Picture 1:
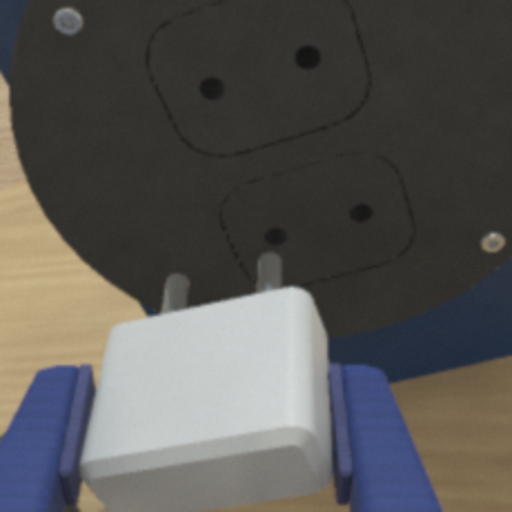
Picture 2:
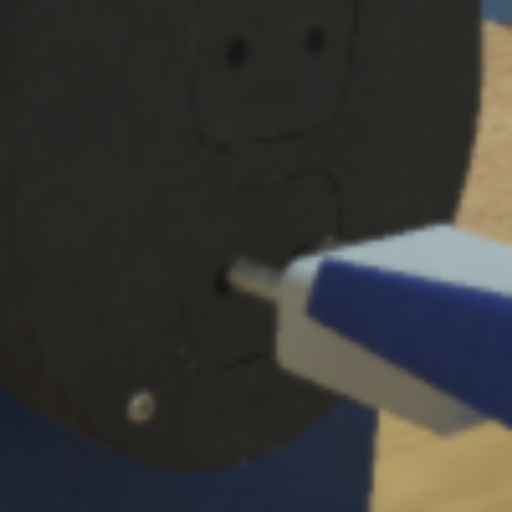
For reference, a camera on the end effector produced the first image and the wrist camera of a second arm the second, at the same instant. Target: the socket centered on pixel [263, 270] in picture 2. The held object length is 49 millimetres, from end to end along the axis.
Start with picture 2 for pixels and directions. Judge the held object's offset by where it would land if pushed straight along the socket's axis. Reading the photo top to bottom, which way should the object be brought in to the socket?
Toward the bottom
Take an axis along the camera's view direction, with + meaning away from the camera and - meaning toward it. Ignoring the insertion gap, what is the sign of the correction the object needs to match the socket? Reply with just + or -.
+
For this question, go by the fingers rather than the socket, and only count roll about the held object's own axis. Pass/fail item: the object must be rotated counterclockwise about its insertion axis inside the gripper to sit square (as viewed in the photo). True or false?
False
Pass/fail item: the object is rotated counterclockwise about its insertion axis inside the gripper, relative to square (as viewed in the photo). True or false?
True
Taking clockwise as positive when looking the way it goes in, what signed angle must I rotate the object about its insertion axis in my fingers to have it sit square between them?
19°
